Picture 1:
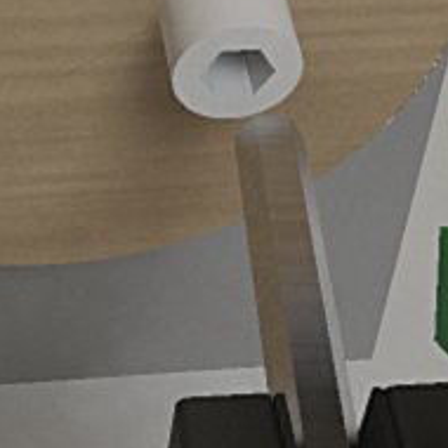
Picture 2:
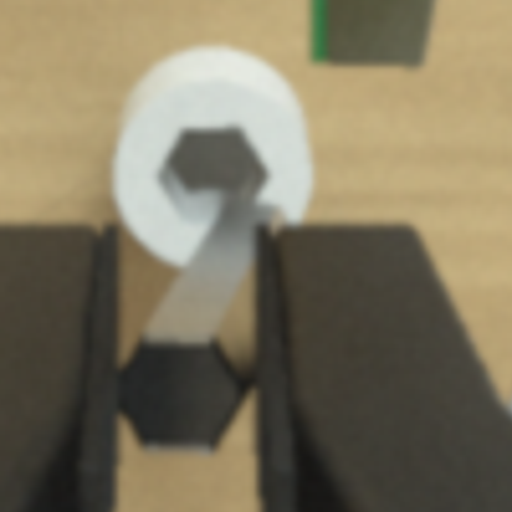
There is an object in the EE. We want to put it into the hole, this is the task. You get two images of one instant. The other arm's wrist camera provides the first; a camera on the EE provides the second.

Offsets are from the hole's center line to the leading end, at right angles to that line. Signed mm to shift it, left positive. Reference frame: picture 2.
2.4 mm

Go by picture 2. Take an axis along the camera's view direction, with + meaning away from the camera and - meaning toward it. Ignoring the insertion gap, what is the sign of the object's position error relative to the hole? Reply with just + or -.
+

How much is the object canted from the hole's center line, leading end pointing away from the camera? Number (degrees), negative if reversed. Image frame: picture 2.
8

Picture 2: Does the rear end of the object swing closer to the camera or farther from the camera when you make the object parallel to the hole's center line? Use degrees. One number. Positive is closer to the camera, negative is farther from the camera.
-8

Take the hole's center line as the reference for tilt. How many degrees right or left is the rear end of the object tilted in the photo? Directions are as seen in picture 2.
5° left.

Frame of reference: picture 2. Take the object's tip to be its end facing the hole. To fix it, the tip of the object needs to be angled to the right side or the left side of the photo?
It needs to be angled to the left side.

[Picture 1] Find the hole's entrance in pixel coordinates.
(237, 73)

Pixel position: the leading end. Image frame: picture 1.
(268, 136)

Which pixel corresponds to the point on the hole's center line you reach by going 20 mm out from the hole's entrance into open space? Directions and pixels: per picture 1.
(273, 221)

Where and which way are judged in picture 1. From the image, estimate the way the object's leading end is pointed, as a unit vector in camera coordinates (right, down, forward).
[0.04, -0.63, 0.78]

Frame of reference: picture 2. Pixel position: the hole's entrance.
(212, 175)

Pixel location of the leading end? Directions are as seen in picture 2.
(252, 248)

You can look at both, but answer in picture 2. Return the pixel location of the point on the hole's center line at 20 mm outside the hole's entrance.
(215, 261)

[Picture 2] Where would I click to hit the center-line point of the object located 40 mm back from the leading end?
(193, 364)

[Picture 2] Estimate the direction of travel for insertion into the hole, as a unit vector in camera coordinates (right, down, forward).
[0.00, -0.20, 0.98]

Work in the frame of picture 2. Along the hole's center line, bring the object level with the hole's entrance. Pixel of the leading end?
(250, 223)

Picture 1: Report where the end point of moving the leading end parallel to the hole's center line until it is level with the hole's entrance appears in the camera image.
(258, 95)

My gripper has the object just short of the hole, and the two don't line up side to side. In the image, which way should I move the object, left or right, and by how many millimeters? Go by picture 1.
Left, 1.5 mm
